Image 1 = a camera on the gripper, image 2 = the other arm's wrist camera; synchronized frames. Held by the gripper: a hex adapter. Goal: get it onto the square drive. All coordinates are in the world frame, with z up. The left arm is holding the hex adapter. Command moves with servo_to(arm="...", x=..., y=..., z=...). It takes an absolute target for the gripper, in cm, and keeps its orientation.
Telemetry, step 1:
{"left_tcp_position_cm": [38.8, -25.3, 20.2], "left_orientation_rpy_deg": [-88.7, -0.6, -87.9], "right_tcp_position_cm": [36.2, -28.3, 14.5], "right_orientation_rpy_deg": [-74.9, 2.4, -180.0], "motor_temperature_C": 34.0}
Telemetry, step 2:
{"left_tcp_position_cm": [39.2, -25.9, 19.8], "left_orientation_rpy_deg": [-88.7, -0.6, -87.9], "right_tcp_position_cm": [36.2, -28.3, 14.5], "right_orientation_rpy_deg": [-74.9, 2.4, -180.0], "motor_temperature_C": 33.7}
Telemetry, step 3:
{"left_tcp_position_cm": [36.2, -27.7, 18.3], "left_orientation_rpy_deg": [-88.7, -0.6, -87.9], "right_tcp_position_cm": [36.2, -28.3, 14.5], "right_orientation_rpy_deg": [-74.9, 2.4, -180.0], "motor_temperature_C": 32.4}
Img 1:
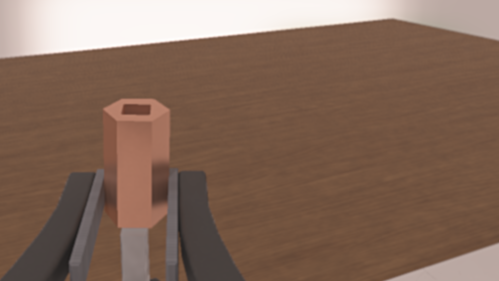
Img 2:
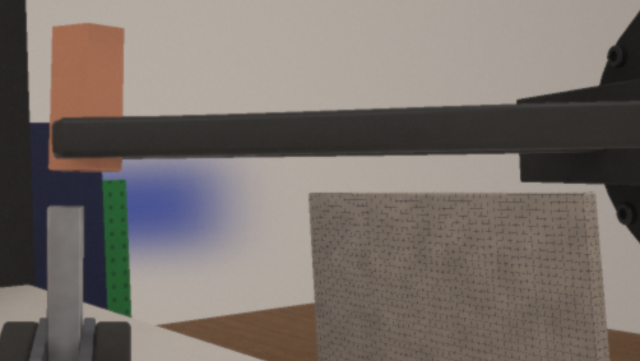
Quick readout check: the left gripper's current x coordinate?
36.2 cm
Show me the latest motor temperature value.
32.4 C
